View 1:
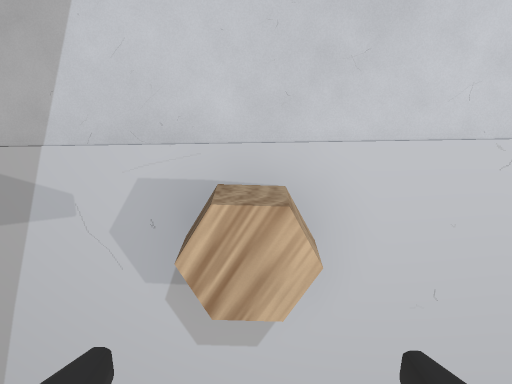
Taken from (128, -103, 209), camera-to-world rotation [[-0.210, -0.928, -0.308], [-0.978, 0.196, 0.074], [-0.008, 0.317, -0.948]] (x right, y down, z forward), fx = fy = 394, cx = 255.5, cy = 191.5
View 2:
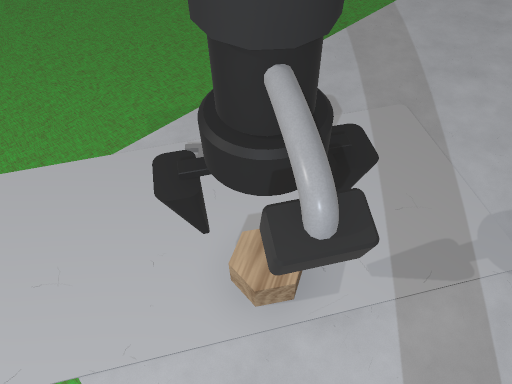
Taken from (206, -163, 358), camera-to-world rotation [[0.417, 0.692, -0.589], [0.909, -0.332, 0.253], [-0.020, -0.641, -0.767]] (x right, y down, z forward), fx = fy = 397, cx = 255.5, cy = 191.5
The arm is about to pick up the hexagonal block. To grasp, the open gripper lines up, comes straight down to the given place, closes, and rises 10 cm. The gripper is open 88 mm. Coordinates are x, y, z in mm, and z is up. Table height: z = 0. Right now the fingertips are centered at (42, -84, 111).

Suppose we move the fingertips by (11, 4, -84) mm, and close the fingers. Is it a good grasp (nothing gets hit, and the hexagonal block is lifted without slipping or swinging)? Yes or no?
No

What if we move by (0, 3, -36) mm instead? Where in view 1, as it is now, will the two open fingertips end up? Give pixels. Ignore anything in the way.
(138, 297) and (362, 300)

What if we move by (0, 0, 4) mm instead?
(108, 370) and (404, 374)

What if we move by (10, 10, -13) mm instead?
(89, 314) and (355, 317)

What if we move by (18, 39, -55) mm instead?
(58, 251) and (261, 254)

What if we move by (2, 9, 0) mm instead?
(81, 361) and (369, 365)
